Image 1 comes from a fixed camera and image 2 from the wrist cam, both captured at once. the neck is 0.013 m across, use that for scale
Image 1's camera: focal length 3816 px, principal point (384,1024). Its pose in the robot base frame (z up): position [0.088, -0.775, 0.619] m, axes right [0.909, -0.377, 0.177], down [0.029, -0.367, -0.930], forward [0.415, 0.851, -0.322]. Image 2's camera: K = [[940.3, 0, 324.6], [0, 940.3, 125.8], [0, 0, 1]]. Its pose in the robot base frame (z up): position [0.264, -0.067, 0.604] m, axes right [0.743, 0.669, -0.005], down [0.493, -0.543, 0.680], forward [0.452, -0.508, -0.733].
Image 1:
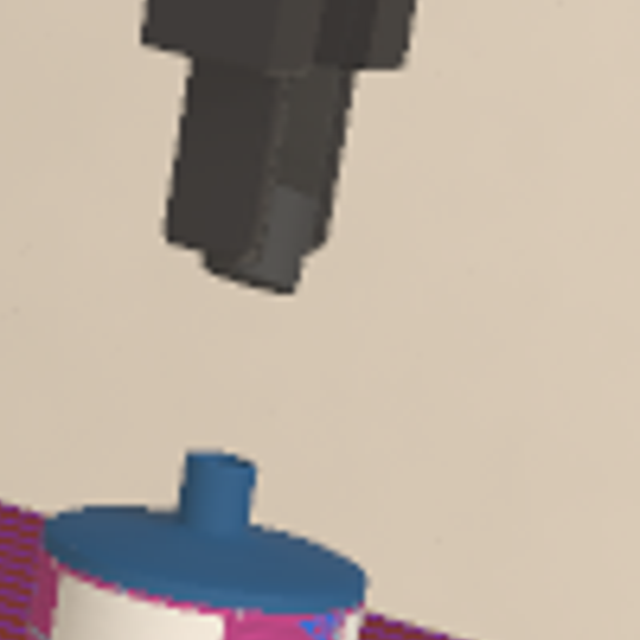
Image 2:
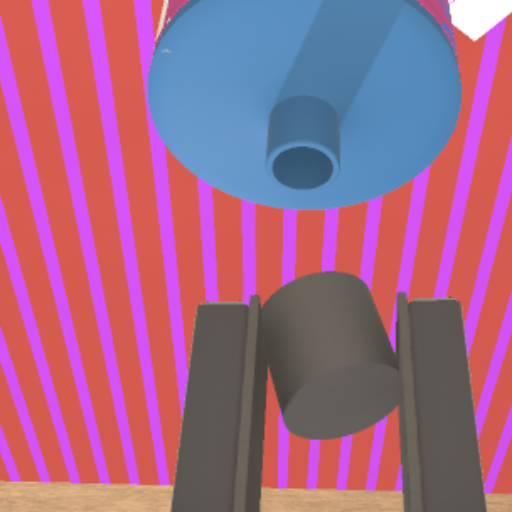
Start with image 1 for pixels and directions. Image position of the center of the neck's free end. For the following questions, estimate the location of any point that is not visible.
(221,459)
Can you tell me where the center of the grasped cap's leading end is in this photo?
(247,280)
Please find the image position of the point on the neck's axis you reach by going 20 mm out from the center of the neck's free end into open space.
(240,347)
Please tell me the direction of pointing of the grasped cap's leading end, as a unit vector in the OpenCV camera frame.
[-0.27, 0.96, 0.06]
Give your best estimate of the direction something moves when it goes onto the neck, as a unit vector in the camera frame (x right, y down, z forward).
[-0.18, 0.93, 0.32]
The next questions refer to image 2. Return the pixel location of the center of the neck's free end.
(302,168)
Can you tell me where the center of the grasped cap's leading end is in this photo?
(314,309)
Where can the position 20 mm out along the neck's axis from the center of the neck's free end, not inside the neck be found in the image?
(299,259)
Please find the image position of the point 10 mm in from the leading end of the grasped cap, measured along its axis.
(332,365)
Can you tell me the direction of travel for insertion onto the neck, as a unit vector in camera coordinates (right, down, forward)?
[0.00, -0.68, 0.73]
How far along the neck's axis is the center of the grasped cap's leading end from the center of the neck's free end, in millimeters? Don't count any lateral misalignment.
31.1 mm
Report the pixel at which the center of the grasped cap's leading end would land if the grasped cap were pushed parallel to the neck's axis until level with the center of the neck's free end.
(316,160)
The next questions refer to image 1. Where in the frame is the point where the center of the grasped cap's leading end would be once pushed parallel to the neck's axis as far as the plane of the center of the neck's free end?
(218,455)
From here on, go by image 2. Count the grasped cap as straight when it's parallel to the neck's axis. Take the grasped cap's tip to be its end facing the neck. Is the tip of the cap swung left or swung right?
It's swung left.
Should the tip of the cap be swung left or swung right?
It should be swung right.
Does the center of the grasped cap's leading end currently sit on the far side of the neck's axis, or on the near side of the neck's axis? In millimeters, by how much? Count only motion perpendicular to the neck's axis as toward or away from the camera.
2.1 mm to the near side
